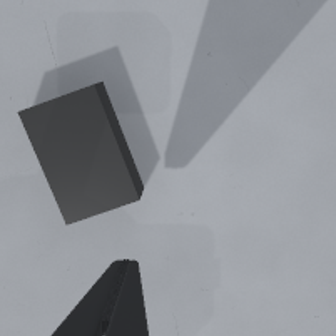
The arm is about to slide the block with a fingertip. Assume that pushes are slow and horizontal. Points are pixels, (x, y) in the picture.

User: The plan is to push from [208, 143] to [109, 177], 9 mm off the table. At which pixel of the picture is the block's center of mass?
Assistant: [84, 152]

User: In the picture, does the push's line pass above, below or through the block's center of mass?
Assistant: Below it

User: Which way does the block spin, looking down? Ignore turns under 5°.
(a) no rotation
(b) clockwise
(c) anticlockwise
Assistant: b
